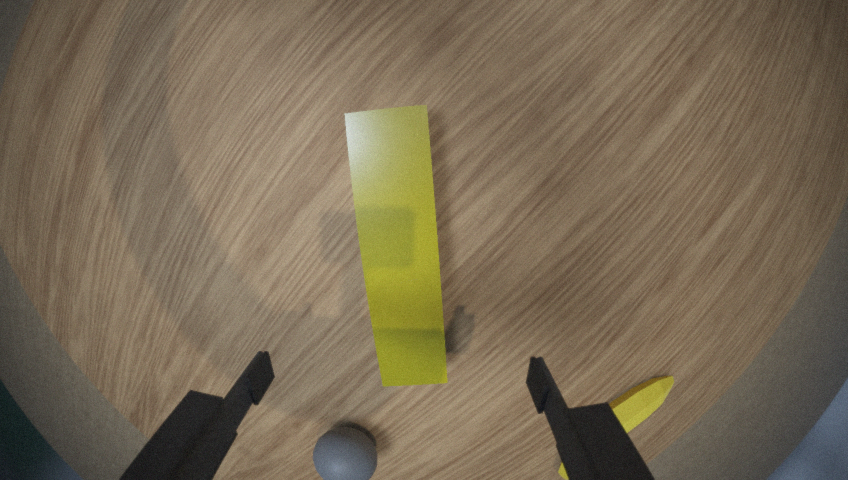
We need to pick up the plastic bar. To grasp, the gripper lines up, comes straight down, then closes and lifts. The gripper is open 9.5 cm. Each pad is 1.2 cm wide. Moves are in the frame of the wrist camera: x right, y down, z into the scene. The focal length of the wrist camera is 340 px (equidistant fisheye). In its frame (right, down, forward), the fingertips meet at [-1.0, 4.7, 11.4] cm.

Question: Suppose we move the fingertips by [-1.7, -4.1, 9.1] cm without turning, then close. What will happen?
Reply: It's held firmly, and lifts cleanly.
